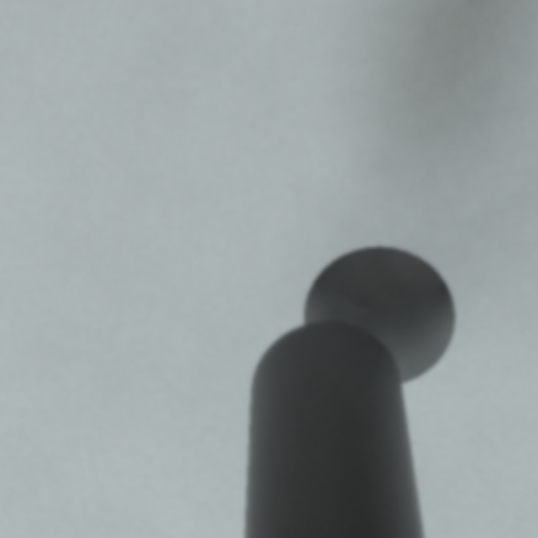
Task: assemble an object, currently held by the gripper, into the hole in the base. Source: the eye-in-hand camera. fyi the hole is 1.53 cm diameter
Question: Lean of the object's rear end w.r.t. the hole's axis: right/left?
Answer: Right

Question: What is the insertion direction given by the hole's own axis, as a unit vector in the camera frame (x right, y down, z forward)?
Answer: [-0.01, -0.26, 0.97]

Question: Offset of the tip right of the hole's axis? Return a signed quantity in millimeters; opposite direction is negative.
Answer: -4.5

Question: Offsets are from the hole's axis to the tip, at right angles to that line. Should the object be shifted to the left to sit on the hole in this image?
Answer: No

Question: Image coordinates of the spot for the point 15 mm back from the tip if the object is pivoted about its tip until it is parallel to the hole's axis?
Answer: (316, 460)

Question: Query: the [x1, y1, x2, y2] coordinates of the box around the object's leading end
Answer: [272, 333, 379, 433]

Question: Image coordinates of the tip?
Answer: (326, 384)

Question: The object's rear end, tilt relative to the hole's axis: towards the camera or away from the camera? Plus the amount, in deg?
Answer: 3.6° towards

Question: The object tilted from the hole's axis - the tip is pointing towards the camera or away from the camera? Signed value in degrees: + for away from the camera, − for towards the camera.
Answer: 3.6

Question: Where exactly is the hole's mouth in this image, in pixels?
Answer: (379, 317)

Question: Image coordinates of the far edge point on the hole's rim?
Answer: (372, 386)

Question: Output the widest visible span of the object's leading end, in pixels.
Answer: 107

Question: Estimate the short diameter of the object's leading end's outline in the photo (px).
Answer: 99

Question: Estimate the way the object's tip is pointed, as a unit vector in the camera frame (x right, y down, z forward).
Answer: [-0.09, -0.20, 0.97]

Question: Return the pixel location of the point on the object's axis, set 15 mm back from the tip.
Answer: (329, 451)

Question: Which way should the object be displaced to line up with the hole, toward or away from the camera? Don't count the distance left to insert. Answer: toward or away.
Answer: toward

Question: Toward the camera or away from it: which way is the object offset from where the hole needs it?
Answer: Away

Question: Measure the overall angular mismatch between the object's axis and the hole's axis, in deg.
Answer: 5.4
